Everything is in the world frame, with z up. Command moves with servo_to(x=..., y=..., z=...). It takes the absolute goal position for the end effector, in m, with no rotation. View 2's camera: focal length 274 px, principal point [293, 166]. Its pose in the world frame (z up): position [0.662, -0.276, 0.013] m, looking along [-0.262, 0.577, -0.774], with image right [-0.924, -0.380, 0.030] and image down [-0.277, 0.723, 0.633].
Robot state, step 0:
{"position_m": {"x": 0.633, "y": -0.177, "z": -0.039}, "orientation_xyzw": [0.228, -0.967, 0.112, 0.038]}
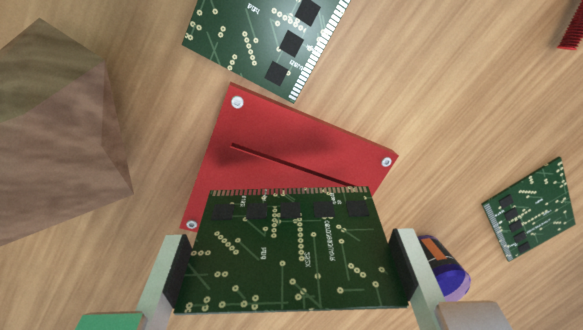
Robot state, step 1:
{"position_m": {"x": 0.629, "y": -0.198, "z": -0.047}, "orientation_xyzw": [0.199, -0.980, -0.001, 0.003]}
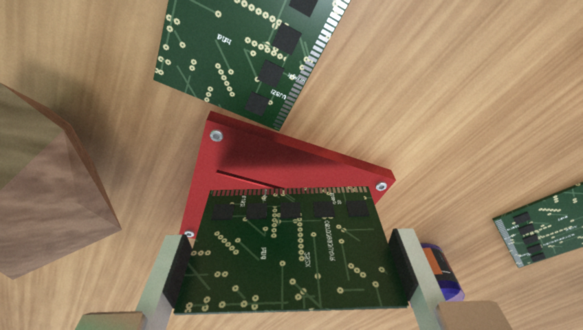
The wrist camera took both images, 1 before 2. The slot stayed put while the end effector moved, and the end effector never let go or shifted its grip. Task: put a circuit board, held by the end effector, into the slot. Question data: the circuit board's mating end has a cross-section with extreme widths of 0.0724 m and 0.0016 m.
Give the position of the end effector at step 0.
{"x": 0.633, "y": -0.177, "z": -0.039}
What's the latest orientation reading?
[0.199, -0.980, -0.001, 0.003]
